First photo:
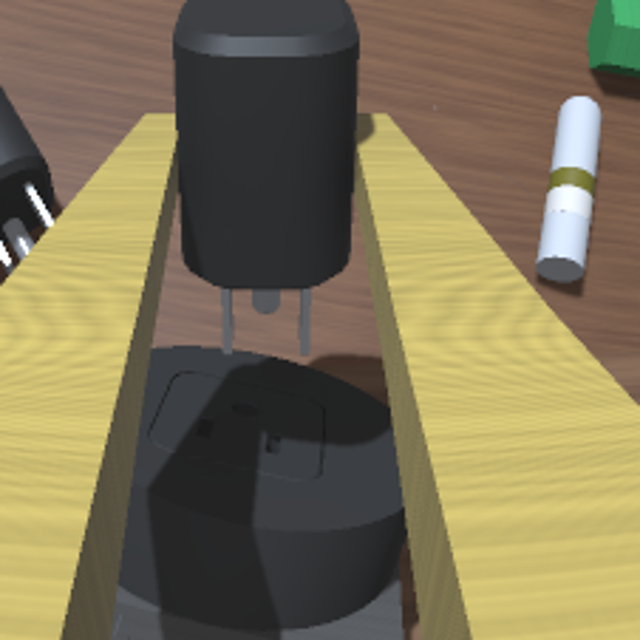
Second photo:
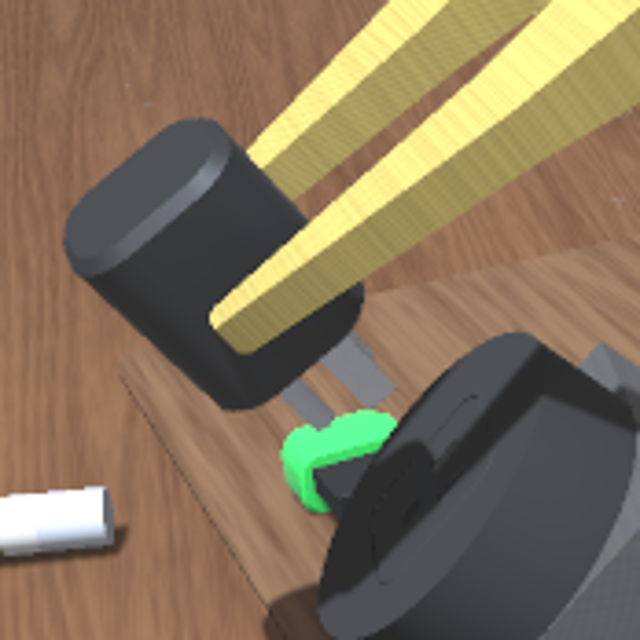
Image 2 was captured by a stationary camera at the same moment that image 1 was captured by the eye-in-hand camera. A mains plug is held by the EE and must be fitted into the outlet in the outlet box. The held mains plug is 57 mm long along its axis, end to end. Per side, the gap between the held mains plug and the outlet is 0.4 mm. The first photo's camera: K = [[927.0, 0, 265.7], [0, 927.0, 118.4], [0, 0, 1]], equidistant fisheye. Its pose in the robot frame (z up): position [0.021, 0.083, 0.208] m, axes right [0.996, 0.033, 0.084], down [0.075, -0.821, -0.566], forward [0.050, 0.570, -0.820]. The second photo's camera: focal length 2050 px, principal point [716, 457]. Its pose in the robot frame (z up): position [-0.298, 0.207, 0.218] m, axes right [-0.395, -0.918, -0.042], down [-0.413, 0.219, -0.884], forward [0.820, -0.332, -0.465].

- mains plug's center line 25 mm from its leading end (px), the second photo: [262, 312]
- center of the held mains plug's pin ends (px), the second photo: [350, 400]
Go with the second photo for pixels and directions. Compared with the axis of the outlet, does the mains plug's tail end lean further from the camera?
no
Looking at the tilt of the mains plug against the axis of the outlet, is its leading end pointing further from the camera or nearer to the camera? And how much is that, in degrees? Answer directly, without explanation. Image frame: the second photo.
14.8° further
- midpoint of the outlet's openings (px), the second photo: [429, 487]
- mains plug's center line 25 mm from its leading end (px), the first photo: [266, 199]
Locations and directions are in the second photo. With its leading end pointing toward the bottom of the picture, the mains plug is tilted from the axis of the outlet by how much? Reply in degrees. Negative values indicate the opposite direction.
10.0
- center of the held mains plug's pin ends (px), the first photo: [266, 327]
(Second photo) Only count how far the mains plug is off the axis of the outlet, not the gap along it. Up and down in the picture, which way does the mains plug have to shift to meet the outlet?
Down
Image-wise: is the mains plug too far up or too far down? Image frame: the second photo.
Too far up
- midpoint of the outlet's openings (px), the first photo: [242, 422]
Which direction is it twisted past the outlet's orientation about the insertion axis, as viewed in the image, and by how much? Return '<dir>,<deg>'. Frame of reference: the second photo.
counterclockwise,6.5
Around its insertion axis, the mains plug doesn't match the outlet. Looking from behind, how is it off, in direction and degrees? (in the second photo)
Counter-clockwise by 6.5°
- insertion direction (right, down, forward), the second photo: [0.72, 0.52, 0.45]
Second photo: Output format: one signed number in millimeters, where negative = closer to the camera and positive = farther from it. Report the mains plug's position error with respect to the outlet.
-2
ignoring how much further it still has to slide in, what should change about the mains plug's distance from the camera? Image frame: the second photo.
make it farther
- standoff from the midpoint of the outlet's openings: 2.2 cm
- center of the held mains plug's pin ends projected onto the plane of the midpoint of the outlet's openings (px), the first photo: [240, 436]
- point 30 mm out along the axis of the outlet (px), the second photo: [296, 401]
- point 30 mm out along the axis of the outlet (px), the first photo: [276, 275]
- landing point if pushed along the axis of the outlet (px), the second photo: [448, 464]
